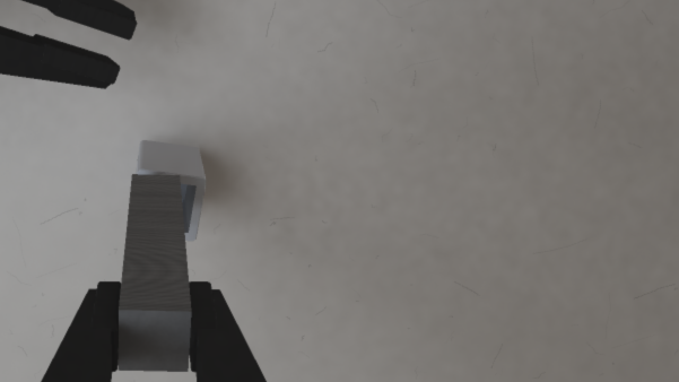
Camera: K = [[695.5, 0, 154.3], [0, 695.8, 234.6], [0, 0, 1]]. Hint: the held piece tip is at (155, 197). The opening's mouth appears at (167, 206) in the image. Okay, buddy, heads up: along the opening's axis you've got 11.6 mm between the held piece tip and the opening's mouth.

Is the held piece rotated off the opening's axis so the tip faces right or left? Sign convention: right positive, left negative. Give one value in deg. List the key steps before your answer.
Tip at (155, 197)
50 mm back along its center line: (154, 271)
If it were straight, that would be at (155, 262)
The difference has a component of 0.6 px left
At about 4.07 px/mm, that's 0.6 / 4.07 = 0.1 mm
Its tail end leans asin(0.1 / 50) = 0° that way
Answer: 0
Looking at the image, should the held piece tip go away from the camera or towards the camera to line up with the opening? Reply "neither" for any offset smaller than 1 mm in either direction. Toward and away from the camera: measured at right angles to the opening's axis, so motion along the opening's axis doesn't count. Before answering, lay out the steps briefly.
Tip at (155, 197), opening at (167, 206)
Gap along the axis ≈ 11.6 mm
Pushed straight in, it lands at (155, 185)
Its miss has a component of 20.8 px towards the camera
Scale that way ≈ 2.89 px/mm
Offset = 20.8 / 2.89 = 7.2 mm
Answer: away
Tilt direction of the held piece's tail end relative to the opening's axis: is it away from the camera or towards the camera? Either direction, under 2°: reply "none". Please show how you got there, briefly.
Tip at (155, 197)
50 mm back along its center line: (154, 271)
If it were straight, that would be at (155, 262)
The difference has a component of 9.6 px away from the camera
At about 3.71 px/mm, that's 9.6 / 3.71 = 2.6 mm
Its tail end leans asin(2.6 / 50) = 3° that way, so its tip points towards the camera
Answer: away
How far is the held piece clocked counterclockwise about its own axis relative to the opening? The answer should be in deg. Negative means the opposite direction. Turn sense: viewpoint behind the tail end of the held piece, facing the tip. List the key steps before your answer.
Across its tip, its midline runs from (131, 196) to (178, 197)
Matched to the opening, that would run from (131, 193) to (178, 200)
So it's rolled about 7° counterclockwise
Answer: 7
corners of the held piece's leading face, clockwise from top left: (131, 174), (179, 175), (178, 219), (131, 218)
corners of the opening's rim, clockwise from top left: (145, 178), (196, 185), (188, 233), (138, 226)
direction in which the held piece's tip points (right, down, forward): [0.00, -0.42, 0.91]
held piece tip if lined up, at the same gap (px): (168, 218)
